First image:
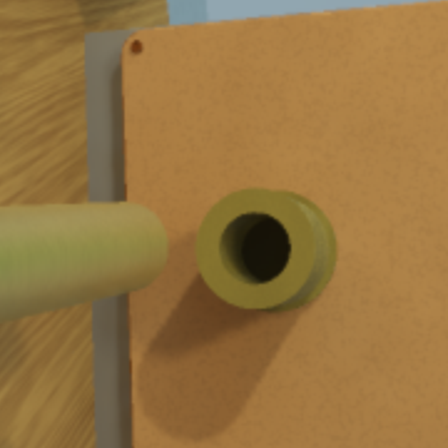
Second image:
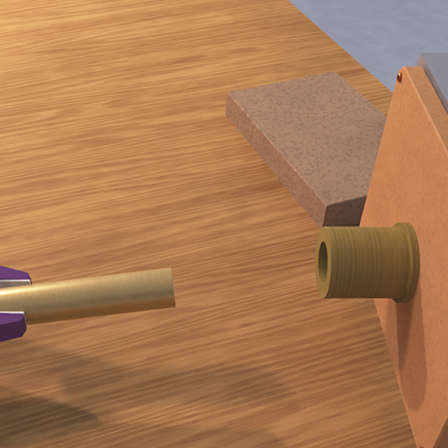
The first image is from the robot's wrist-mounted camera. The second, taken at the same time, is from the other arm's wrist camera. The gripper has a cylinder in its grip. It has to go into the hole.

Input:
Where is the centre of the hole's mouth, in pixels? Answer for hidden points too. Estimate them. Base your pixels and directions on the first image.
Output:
(254, 248)

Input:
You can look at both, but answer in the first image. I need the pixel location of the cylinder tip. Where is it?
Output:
(126, 246)

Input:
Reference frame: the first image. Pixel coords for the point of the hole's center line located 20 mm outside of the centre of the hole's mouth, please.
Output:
(240, 246)

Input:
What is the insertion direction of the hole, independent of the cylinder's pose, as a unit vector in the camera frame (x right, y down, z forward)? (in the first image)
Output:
[0.27, 0.00, 0.96]

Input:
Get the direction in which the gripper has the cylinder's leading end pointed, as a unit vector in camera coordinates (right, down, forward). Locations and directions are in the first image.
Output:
[0.36, -0.08, 0.93]

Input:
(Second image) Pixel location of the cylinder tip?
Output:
(173, 287)

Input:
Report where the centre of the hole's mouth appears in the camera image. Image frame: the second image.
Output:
(322, 262)

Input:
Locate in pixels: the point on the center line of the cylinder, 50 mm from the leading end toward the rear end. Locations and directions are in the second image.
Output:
(64, 300)

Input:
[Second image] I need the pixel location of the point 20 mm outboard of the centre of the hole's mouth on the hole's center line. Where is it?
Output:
(277, 262)

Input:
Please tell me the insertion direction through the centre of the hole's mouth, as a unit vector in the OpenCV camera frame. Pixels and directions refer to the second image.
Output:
[1.00, 0.00, -0.01]

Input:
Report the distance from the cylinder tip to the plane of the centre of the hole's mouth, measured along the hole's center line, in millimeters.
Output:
65.8 mm

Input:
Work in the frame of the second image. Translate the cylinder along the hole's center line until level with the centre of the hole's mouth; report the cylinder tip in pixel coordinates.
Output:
(317, 287)

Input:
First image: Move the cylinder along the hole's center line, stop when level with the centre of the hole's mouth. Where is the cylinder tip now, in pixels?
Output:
(199, 253)

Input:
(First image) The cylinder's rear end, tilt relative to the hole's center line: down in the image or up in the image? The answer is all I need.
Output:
down

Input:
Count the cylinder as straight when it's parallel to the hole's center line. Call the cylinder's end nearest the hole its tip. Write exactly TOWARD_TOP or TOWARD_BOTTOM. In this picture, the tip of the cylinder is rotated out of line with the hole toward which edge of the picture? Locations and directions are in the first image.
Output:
TOWARD_TOP

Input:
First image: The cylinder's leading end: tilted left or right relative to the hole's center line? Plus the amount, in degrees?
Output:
right, 6°

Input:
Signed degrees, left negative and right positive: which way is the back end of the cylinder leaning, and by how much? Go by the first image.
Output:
-6°

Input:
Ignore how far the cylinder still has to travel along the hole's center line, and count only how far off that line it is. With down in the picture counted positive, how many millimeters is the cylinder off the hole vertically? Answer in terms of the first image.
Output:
1.1 mm

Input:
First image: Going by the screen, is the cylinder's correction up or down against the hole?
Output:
The correction is up on the screen.

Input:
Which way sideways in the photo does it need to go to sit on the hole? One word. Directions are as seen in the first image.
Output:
right

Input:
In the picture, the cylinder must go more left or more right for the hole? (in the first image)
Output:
More right

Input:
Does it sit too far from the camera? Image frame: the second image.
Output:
Yes.
